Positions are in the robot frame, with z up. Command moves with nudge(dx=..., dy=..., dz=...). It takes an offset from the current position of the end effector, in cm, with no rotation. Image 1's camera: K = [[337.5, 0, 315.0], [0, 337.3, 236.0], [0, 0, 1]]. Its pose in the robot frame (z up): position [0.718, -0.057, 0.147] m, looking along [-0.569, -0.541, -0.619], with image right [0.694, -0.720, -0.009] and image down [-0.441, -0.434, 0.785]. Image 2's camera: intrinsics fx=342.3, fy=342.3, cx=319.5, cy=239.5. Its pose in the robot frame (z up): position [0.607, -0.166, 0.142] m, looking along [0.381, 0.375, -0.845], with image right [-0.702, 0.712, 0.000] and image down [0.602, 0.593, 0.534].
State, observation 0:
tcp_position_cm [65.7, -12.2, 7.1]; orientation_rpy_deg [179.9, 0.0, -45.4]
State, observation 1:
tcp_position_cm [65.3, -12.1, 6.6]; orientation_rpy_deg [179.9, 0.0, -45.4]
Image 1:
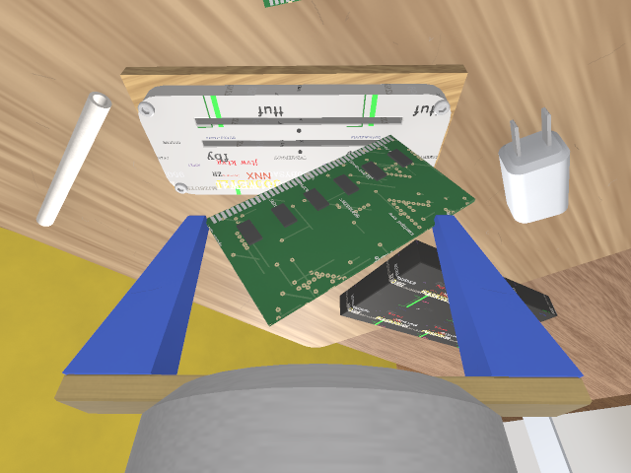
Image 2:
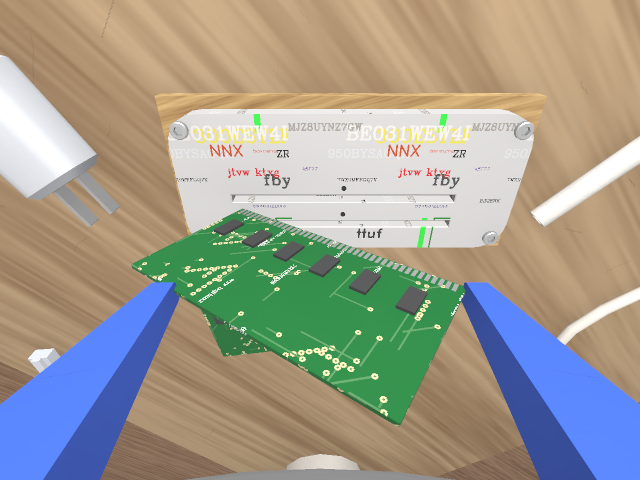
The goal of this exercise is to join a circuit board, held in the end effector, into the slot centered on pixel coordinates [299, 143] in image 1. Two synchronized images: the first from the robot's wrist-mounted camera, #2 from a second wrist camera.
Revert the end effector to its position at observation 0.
nudge(dx=0.4, dy=-0.1, dz=0.5)
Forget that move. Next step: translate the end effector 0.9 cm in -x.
nudge(dx=-0.9, dy=0.0, dz=0.0)
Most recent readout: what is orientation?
[179.9, 0.0, -45.4]
